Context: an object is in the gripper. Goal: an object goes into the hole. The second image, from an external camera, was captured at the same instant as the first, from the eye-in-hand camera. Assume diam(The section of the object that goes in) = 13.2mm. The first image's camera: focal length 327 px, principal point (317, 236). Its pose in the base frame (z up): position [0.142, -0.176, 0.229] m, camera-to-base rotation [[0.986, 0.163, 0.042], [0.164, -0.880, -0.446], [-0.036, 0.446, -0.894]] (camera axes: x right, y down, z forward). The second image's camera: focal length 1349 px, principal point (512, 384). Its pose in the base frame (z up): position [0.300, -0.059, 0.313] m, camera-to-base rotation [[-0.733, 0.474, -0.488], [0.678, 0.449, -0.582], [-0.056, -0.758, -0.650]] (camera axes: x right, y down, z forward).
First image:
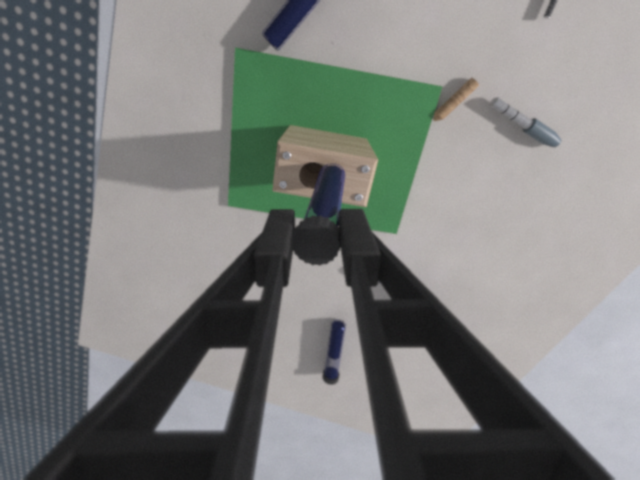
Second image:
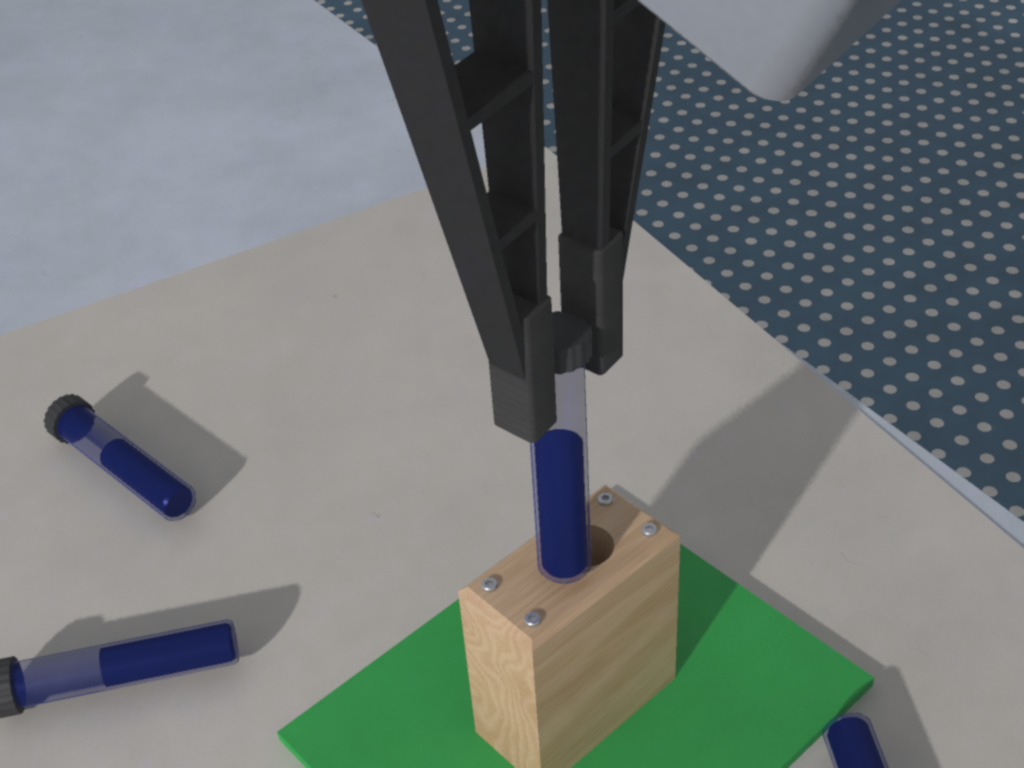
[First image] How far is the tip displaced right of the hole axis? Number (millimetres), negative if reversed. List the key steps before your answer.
Tip at (332, 174), hole at (312, 175)
Gap along the axis ≈ 2.3 mm
Pushed straight in, it lands at (332, 173)
Its miss has a component of 19.7 px right
Scale that way ≈ 1.94 px/mm
Offset = 19.7 / 1.94 = 10.2 mm
Final answer: +10.2

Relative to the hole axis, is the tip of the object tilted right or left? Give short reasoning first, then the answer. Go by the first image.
Tip at (332, 174)
50 mm back along its center line: (321, 220)
If it were straight, that would be at (333, 212)
The difference has a component of 11.4 px left
At about 2.67 px/mm, that's 11.4 / 2.67 = 4.3 mm
Its back end leans asin(4.3 / 50) = 5° that way, so its tip points right
Final answer: right

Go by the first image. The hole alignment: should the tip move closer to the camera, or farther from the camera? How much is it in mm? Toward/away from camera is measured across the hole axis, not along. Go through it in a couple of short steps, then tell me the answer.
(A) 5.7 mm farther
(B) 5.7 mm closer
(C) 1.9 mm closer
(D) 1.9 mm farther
The first image: tip at (332, 174), hole at (312, 175)
The second image: tip at (564, 566), hole at (585, 545)
Let g be the gap along the axis, d the offset away from the first image's camera, and s the offset to the right in the first image
s ≈ 10.2 mm
In the first image it looks -2.2 mm out along the axis: 0.28 g + 0.95 d - 0.1 s = -2.2
In the second image it looks -5.1 mm out along the axis: 0.68 g + 0.48 d - 0.56 s = -5.1
Solving: g = 2.2 mm, d = -1.9 mm
Final answer: D

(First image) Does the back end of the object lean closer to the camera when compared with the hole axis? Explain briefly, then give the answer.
If it were straight, the object would be seen about 16° from end-on
It's seen about 21° from end-on
Its back end leans 21 - 16 = 5° farther from the camera, so its tip points closer to the camera
Final answer: no

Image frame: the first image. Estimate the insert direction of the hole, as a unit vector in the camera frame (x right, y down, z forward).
[0.04, -0.45, 0.89]

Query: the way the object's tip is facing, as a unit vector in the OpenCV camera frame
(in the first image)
[0.13, -0.51, 0.85]

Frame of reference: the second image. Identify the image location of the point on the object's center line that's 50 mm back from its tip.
(556, 397)

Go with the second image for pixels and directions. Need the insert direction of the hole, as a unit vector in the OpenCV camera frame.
[0.06, 0.76, 0.65]

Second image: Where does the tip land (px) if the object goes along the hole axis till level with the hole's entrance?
(565, 573)

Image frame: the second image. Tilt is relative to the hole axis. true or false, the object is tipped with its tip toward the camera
true

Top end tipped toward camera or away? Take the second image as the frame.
away
